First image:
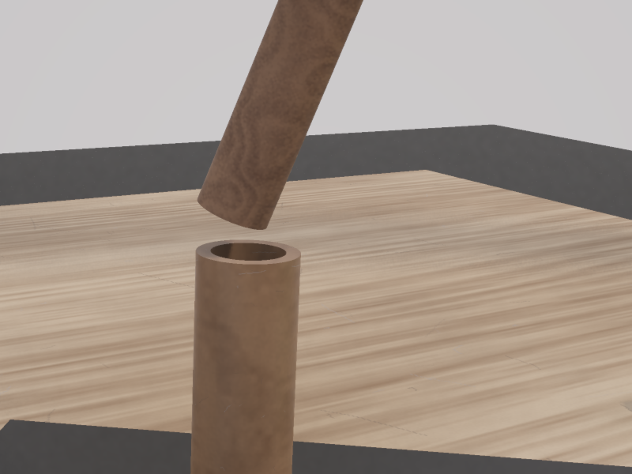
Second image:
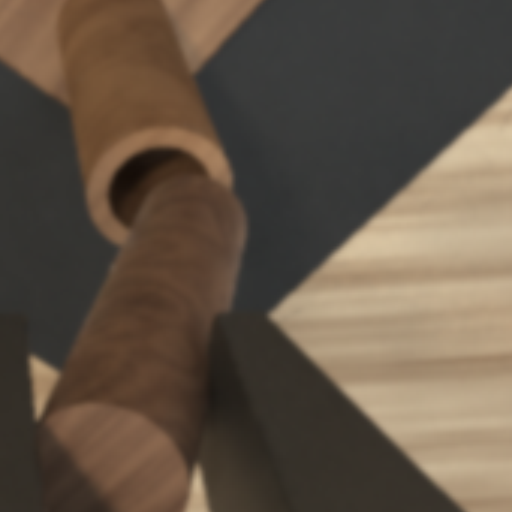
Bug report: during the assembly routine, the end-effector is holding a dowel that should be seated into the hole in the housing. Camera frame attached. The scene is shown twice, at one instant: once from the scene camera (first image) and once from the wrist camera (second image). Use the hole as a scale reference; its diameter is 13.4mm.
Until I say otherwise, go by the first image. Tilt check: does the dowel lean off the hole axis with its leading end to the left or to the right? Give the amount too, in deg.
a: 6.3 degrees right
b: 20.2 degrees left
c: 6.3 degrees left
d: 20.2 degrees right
b
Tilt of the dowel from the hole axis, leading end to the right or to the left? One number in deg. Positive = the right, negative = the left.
-20.2
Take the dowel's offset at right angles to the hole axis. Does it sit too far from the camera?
No.
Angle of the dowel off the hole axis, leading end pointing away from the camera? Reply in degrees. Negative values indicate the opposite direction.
3.1
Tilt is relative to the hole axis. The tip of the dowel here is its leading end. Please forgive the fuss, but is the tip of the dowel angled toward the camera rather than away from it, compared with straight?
No
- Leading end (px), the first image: (232, 212)
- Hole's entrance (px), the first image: (248, 251)
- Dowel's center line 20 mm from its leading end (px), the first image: (276, 107)
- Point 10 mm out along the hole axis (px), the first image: (250, 195)
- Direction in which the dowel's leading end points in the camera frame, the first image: [-0.39, 0.89, 0.23]
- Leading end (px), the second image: (191, 225)
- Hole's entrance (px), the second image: (159, 192)
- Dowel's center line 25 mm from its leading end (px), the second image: (166, 298)
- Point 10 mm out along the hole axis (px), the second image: (171, 233)
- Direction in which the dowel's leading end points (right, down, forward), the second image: [0.29, -0.30, 0.91]
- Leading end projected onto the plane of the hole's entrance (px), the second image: (182, 197)
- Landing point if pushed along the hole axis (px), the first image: (231, 252)
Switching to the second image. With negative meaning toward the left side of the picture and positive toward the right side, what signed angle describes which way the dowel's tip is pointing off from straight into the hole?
+11.2°
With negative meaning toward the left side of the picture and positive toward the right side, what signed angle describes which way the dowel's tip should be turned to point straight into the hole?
-11.2°
